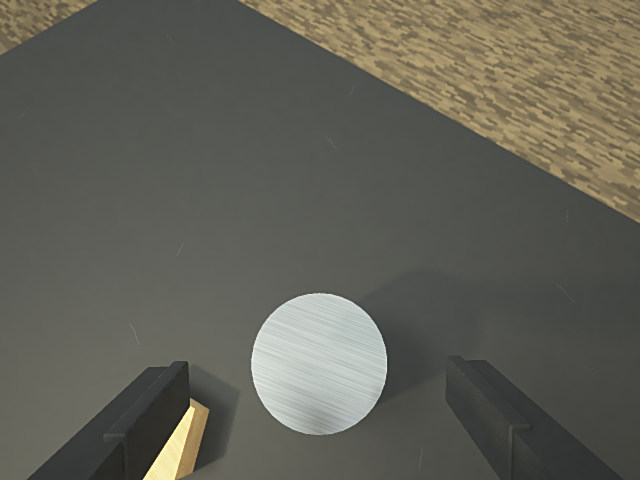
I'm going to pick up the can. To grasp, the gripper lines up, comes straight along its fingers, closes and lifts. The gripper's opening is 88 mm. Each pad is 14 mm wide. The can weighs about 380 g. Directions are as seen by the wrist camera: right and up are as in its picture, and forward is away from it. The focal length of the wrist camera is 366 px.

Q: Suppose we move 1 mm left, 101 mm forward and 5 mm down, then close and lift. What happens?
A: It's held firmly, and lifts cleanly.

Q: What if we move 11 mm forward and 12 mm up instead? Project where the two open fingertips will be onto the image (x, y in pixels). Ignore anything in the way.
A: (200, 341) and (435, 336)
